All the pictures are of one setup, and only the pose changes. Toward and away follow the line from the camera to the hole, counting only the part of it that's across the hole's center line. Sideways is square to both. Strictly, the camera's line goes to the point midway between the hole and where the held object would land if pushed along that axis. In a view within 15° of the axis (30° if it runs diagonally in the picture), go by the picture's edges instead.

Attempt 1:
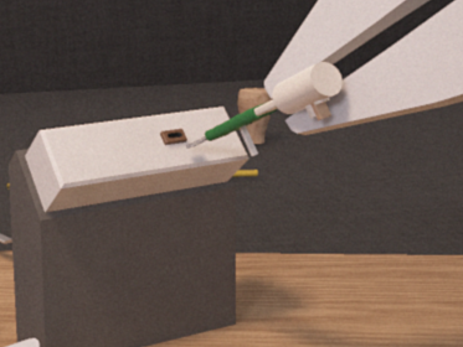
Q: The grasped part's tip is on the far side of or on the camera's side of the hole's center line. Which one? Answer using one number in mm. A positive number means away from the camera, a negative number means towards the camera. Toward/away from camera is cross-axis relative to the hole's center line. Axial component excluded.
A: -0.4
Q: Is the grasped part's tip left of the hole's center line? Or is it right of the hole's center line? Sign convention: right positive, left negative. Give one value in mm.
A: 7.0
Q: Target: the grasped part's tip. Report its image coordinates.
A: (191, 145)

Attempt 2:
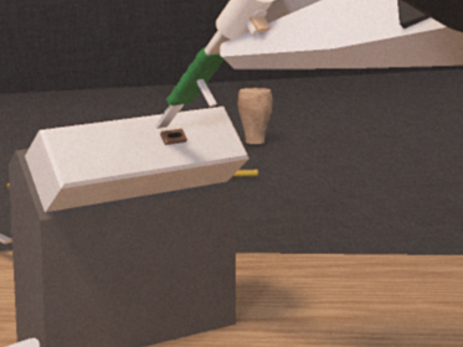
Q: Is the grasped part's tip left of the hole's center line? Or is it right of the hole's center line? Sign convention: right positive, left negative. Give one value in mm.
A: -5.8
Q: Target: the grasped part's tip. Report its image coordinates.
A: (161, 126)
